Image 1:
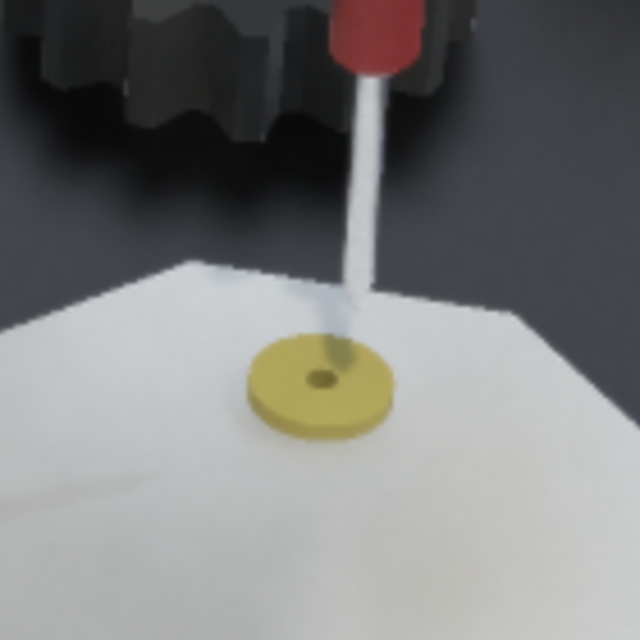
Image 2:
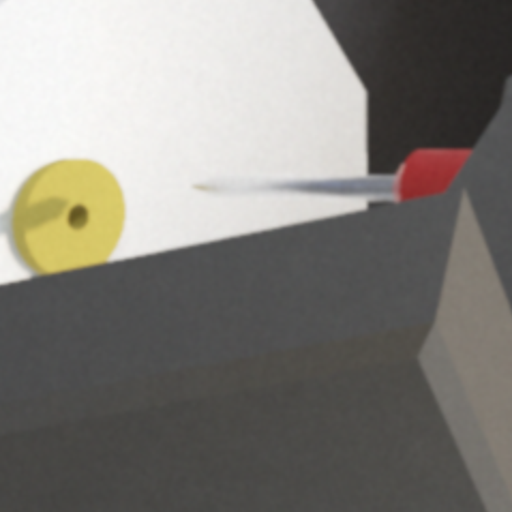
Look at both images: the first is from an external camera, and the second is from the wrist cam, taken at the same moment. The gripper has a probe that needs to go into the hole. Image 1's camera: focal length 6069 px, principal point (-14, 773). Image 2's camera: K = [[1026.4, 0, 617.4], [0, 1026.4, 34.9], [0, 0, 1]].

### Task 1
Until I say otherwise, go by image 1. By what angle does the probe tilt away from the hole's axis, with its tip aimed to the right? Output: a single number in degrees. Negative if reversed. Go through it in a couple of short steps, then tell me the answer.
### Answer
Tip at (355, 312)
30 mm back along its center line: (373, 55)
If it were straight, that would be at (382, 51)
The difference has a component of 8.3 px to the left
At about 11.07 px/mm, that's 8.3 / 11.07 = 0.7 mm
Its tail end leans asin(0.7 / 30) = 1° that way, so its tip points to the right
So: 1

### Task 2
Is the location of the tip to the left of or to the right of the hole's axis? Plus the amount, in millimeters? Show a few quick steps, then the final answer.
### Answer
Tip at (355, 312), hole at (321, 379)
Gap along the axis ≈ 12.5 mm
Pushed straight in, it lands at (345, 416)
Its miss has a component of 27.6 px to the right
Scale that way ≈ 10.48 px/mm
Offset = 27.6 / 10.48 = 2.6 mm
So: 2.6 mm right

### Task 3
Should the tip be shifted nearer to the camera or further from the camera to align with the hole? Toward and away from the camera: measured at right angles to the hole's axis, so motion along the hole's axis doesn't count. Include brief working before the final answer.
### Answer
Image 1: tip at (355, 312), hole at (321, 379)
Image 2: tip at (191, 186), hole at (78, 217)
Let g be the gap along the axis, d the offset away from image 1's camera, and s the offset to the right in image 1
s ≈ 2.6 mm
In image 1 it looks 6.5 mm out along the axis: 0.78 g + 0.63 d = 6.5
In image 2 it looks 11.7 mm out along the axis: 0.66 g - 0.74 d - 0.15 s = 11.7
Solving: g = 12.5 mm, d = -5.2 mm
So: further
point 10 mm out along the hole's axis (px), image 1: (329, 297)
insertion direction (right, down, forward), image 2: [-0.93, 0.07, 0.36]
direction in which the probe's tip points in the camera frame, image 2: [-0.94, 0.04, 0.34]
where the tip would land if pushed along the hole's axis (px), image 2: (112, 187)

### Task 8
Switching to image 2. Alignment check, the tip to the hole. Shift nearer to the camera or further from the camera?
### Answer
nearer
